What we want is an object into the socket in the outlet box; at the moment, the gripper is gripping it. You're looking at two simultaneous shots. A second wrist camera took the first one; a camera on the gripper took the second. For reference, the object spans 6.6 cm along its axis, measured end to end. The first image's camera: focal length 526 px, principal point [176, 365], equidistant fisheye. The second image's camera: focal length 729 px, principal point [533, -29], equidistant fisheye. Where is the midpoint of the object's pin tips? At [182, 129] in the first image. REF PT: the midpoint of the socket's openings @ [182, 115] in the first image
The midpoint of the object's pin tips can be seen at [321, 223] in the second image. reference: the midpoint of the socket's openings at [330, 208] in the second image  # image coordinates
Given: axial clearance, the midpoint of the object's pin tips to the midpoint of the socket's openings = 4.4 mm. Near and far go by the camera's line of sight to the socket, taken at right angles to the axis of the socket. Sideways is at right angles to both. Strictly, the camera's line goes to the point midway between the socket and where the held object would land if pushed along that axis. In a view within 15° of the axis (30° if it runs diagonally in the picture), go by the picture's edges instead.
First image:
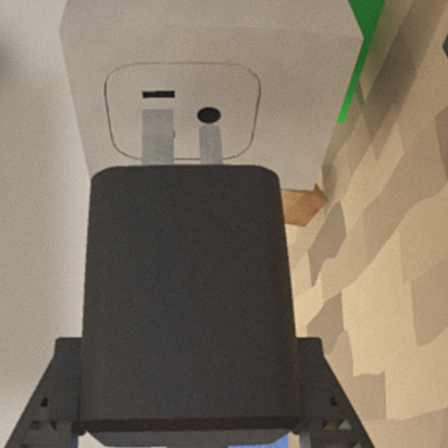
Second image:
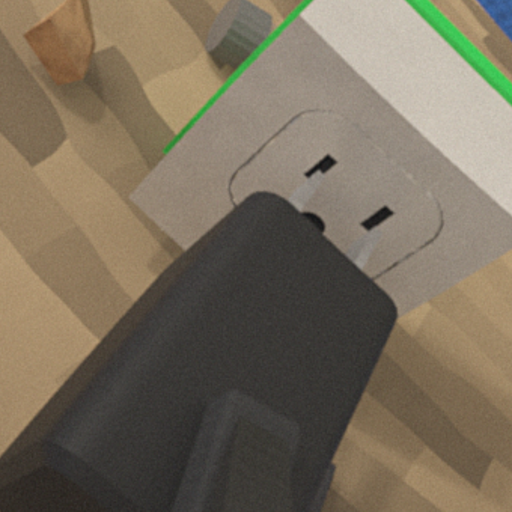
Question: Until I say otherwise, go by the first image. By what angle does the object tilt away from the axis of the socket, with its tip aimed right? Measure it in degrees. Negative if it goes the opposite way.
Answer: -1
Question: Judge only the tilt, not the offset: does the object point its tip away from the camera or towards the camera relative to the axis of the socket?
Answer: Towards
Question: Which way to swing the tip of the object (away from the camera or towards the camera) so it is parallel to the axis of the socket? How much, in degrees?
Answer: Away, 4°
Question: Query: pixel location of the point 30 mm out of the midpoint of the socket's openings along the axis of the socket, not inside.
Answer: [183, 223]
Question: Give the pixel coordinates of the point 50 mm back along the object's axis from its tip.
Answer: [188, 349]
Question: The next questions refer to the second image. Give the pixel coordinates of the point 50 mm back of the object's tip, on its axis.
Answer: [164, 452]
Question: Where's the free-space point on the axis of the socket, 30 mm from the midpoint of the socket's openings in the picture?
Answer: [264, 333]
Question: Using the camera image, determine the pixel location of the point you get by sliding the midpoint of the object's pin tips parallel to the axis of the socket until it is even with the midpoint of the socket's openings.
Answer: [330, 207]
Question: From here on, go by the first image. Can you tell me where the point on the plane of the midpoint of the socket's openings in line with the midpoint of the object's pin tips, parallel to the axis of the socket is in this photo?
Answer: [182, 115]
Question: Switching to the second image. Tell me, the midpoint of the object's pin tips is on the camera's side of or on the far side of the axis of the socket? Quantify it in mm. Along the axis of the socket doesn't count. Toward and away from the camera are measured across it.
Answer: 0.0 mm
